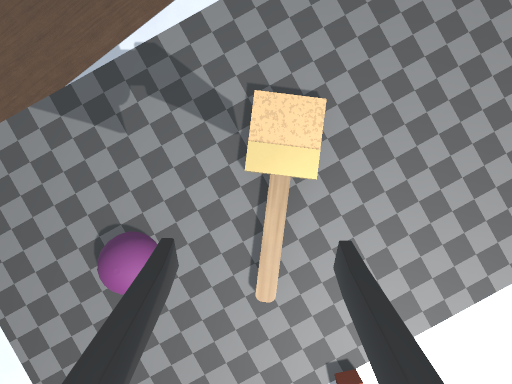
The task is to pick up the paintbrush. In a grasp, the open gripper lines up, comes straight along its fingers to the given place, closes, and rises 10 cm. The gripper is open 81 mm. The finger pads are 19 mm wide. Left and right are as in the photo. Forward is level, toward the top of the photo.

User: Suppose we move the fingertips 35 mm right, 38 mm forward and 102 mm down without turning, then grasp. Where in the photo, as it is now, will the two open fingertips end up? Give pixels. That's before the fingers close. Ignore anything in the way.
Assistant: (250, 182) and (341, 183)

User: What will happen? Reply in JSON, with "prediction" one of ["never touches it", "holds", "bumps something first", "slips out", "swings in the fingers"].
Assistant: {"prediction": "holds"}
